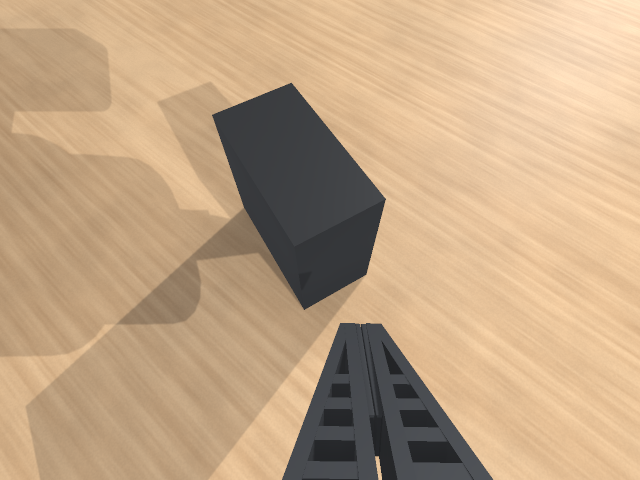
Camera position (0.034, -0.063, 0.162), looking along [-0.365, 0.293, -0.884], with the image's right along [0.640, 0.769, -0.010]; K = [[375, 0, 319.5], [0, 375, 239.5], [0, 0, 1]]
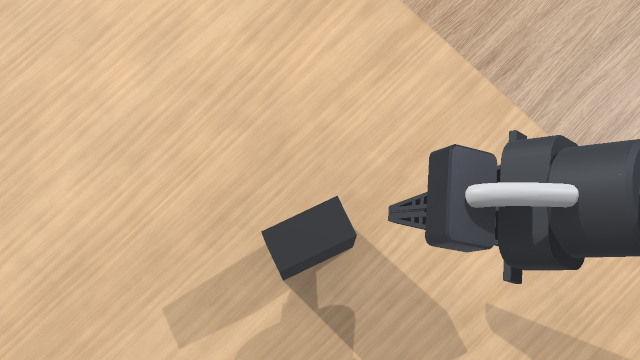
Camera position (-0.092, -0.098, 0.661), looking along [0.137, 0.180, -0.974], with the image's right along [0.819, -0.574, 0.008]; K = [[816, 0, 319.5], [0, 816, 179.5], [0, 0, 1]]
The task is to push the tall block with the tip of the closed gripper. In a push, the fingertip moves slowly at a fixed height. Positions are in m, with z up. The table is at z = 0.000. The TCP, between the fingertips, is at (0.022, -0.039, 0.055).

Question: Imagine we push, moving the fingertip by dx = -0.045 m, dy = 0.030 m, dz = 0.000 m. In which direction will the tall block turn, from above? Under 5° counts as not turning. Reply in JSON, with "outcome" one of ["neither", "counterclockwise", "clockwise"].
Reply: {"outcome": "counterclockwise"}

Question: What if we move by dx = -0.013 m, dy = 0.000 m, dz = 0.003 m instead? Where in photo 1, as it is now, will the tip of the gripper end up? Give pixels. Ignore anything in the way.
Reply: (330, 302)

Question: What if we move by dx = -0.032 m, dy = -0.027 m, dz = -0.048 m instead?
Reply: (246, 349)

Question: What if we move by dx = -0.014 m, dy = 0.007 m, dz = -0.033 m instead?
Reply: (342, 319)
